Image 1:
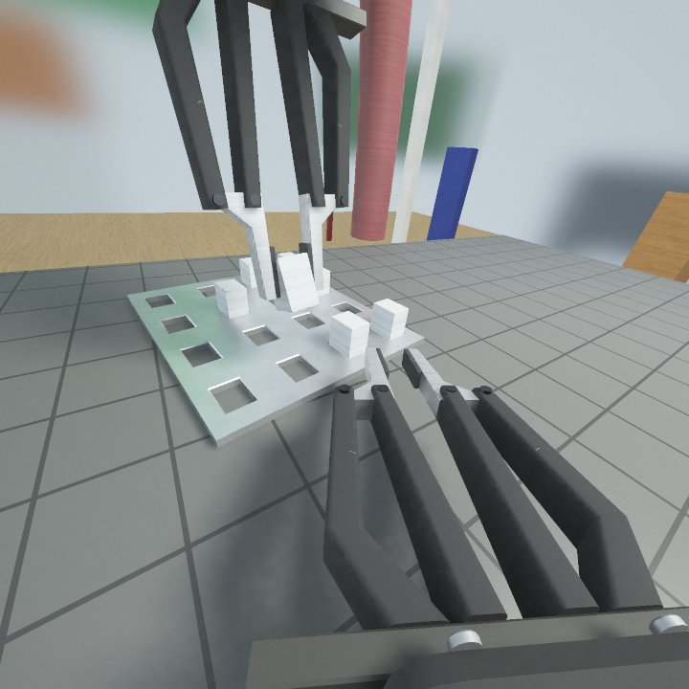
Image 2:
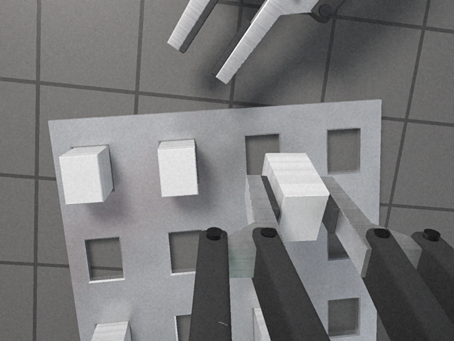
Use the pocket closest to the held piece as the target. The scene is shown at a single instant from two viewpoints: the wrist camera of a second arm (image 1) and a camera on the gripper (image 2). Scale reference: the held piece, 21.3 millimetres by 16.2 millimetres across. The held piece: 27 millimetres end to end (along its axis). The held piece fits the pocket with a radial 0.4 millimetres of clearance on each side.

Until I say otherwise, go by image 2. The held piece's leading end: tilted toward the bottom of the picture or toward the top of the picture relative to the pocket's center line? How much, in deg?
up, 22°

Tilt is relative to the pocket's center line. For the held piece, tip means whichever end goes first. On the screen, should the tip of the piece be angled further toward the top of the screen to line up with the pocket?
No

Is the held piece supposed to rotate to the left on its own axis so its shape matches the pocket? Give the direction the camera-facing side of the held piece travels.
yes

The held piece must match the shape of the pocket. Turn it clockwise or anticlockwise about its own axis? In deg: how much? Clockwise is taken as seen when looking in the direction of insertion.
anticlockwise, 6°

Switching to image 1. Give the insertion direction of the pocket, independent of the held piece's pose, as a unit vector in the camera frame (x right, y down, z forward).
[-0.09, 0.84, 0.54]

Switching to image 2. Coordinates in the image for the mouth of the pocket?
(263, 157)

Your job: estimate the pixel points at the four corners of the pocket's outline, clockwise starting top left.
(245, 136), (279, 133), (280, 177), (247, 180)

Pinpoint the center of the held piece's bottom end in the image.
(280, 175)

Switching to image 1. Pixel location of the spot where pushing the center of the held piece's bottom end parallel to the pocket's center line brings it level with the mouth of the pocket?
(297, 367)

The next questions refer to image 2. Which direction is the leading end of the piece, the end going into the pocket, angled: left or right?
left

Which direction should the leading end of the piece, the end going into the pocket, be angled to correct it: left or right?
right

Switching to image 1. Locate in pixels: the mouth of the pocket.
(297, 367)

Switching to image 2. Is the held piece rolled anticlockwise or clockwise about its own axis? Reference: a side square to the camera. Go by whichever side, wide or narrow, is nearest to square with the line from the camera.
clockwise

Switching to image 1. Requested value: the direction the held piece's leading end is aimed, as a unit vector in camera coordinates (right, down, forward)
[0.21, 0.93, 0.30]

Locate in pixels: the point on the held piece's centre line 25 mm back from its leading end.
(285, 261)

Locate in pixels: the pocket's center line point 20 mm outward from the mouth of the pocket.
(297, 339)

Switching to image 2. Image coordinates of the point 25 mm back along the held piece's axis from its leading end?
(299, 215)

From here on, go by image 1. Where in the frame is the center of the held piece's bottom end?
(297, 307)

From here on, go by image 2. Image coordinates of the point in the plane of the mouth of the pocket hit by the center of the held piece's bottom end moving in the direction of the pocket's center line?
(263, 157)

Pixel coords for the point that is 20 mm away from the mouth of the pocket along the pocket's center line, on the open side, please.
(271, 165)

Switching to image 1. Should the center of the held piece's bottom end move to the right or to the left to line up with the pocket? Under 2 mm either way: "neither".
neither

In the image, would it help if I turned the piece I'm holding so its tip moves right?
No
